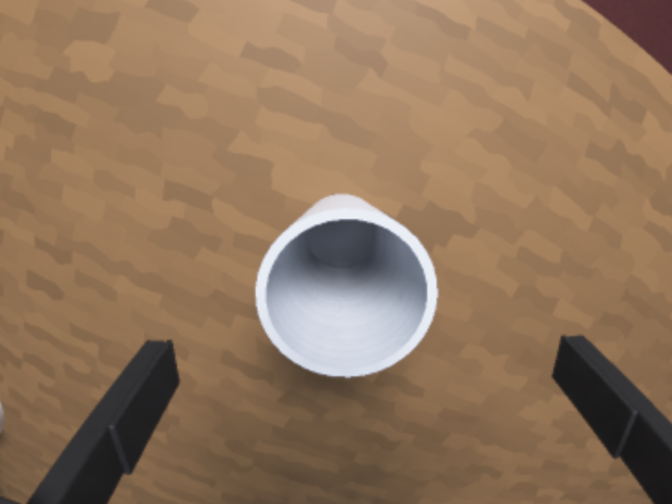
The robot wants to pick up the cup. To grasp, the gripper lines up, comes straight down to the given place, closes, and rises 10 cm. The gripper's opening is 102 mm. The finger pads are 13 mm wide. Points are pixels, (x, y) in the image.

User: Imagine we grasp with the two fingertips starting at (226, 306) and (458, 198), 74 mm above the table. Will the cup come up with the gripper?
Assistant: Yes.
